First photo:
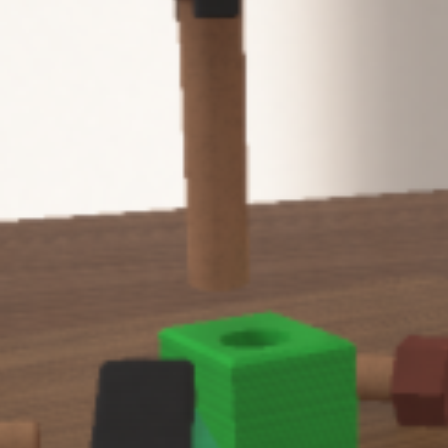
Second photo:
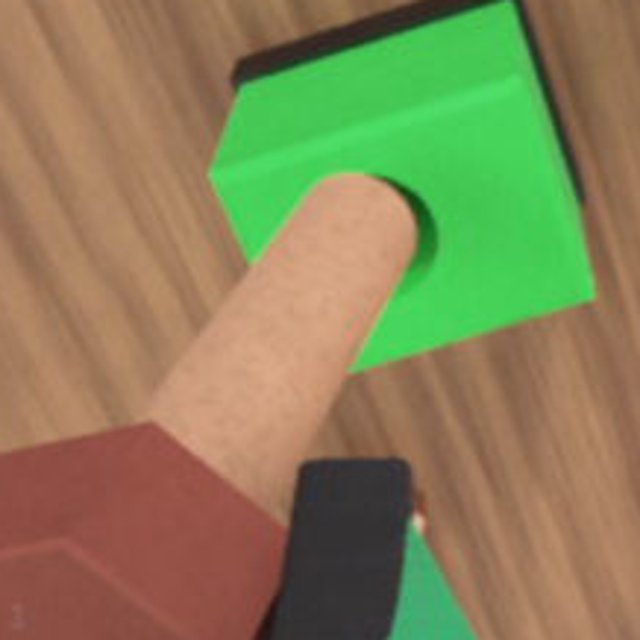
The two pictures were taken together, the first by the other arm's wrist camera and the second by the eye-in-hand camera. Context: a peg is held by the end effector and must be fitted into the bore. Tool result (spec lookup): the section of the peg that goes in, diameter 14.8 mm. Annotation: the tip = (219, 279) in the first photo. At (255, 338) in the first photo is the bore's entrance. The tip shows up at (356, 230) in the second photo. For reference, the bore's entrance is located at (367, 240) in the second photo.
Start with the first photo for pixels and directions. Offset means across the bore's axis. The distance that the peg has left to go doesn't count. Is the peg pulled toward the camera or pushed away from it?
pulled
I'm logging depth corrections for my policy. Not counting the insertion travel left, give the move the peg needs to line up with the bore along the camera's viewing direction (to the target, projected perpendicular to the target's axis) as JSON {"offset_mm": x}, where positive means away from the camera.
{"offset_mm": 1.4}
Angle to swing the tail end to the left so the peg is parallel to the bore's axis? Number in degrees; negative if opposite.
1
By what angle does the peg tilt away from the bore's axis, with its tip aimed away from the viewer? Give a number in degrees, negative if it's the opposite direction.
11
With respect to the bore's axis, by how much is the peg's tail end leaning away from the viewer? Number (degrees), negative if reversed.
-11
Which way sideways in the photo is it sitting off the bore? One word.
left
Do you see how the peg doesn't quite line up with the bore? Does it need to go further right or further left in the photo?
It needs to go further right.
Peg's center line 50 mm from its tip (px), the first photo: (213, 77)
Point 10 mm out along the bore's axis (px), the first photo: (253, 298)
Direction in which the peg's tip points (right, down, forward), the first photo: [0.00, 0.92, 0.40]
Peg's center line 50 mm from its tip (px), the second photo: (220, 440)
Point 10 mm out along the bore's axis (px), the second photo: (364, 272)
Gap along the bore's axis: 15.5 mm
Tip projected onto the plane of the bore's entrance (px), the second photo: (362, 182)
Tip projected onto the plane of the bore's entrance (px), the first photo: (222, 341)
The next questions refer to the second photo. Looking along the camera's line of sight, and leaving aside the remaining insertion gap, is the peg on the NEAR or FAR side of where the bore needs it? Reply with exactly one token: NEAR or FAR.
NEAR
